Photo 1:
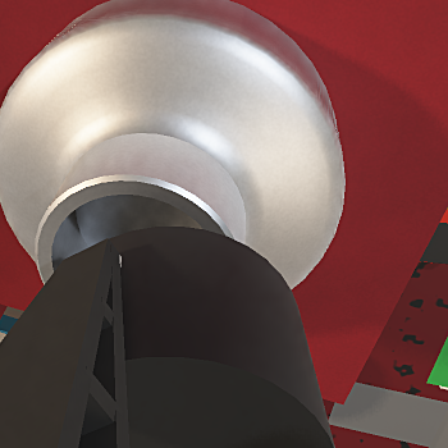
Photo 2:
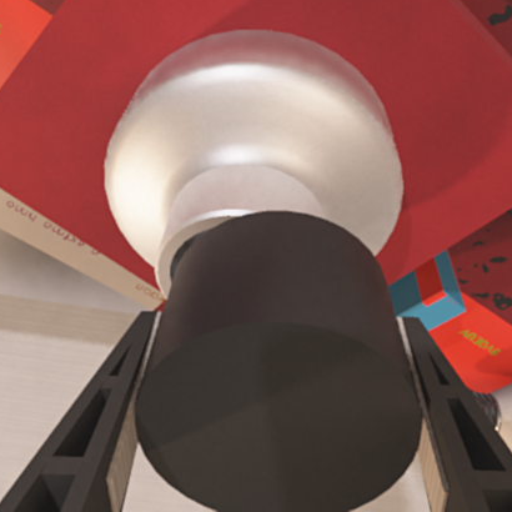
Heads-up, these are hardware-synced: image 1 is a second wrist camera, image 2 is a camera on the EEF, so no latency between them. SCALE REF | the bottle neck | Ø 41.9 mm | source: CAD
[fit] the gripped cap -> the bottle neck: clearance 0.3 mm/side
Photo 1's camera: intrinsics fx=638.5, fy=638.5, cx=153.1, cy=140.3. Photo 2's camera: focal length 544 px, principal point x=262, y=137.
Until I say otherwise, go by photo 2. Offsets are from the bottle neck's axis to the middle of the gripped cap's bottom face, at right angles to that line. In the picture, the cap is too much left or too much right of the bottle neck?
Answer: Too much right
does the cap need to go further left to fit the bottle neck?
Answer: yes
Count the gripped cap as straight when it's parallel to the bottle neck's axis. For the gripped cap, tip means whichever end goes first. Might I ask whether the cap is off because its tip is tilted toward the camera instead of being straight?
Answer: No
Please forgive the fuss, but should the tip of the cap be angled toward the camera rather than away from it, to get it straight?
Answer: Yes
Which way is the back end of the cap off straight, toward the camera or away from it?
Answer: Toward the camera, by 8°.
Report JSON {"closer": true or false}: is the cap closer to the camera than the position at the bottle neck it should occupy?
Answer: {"closer": true}
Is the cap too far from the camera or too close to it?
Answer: Too close to the camera, by 6 mm.
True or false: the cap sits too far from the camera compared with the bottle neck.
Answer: False
